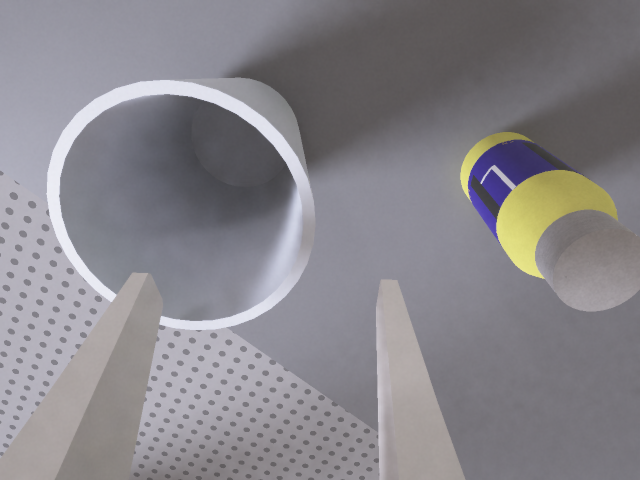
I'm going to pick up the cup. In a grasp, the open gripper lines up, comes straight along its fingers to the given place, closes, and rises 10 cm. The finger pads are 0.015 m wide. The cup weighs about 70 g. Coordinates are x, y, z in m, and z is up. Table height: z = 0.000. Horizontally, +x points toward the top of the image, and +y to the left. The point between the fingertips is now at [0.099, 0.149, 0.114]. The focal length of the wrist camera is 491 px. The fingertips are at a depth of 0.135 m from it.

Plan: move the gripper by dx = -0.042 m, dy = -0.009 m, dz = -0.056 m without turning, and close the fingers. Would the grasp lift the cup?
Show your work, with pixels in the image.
Open fingertips: [237, 305] and [384, 309]
Their height above the table: 0.058 m
Way in: clear.
Between the pads: nothing. They close 0.017 m to the side of it.
Answer: No.

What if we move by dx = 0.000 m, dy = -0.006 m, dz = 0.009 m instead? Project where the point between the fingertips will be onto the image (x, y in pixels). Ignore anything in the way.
[284, 308]

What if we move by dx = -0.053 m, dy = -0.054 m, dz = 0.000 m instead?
[445, 435]

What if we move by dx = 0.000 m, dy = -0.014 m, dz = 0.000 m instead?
[318, 290]

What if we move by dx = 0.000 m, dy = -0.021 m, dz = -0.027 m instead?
[342, 247]
